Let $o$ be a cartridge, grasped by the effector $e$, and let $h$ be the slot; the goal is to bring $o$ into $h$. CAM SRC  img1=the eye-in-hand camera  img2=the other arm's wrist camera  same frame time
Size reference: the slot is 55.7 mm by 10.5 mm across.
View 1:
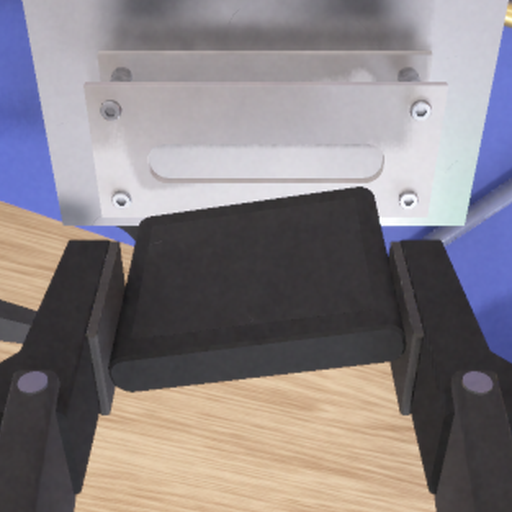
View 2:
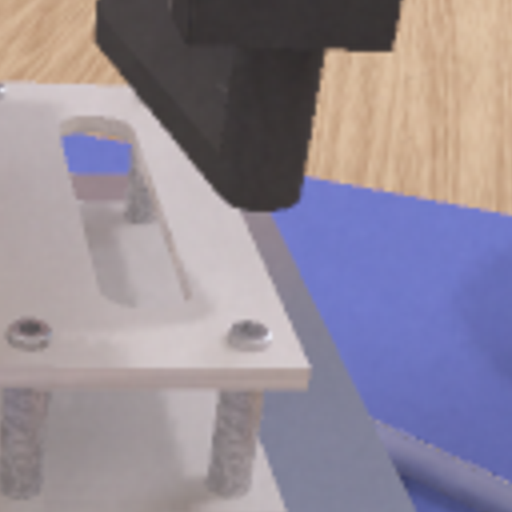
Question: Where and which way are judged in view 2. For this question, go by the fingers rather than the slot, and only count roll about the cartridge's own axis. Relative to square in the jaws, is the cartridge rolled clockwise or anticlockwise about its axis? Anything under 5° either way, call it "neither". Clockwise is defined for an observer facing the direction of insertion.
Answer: anticlockwise
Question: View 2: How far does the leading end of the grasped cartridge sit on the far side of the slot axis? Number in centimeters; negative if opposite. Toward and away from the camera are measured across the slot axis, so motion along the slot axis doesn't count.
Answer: -0.12
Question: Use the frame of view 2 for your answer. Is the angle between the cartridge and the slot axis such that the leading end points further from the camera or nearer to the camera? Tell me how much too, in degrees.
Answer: 0.0°
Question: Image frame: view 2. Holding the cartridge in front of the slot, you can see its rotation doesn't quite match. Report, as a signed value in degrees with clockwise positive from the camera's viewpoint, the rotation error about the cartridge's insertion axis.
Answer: -9.7 degrees
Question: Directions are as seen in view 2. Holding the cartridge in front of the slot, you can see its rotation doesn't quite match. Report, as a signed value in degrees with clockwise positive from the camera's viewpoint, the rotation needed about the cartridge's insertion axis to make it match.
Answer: +9.7 degrees
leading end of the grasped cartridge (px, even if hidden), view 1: (255, 217)
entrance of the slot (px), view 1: (266, 164)
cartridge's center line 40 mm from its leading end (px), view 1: (255, 335)
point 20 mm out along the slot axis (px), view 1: (267, 209)
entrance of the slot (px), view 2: (118, 201)
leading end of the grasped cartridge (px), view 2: (186, 115)
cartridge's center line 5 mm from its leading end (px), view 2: (191, 76)
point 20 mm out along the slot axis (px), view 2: (132, 46)
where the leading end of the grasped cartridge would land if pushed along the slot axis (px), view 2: (176, 210)
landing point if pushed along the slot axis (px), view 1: (255, 189)
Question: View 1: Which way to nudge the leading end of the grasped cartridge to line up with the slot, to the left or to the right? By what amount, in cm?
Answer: right, 0.26 cm
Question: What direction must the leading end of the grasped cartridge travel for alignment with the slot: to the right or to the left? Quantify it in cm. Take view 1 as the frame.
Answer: right, 0.26 cm
